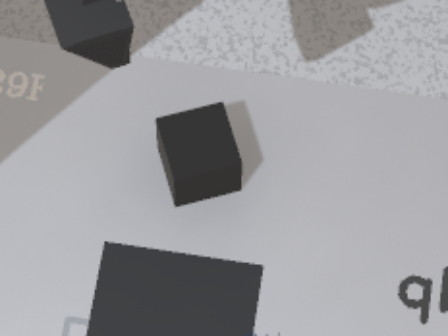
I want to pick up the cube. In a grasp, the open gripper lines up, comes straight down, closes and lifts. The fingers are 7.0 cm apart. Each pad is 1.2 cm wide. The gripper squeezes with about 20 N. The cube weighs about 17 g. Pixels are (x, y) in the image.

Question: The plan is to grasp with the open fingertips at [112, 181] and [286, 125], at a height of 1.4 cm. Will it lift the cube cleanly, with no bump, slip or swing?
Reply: Yes
